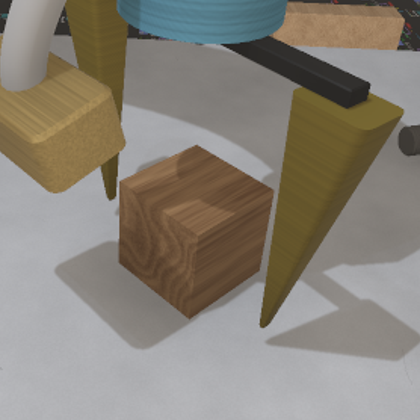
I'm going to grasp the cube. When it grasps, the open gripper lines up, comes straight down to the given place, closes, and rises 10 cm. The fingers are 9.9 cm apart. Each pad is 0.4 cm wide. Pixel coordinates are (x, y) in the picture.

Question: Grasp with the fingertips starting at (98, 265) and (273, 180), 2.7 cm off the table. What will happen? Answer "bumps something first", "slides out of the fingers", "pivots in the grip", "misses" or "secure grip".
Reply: secure grip
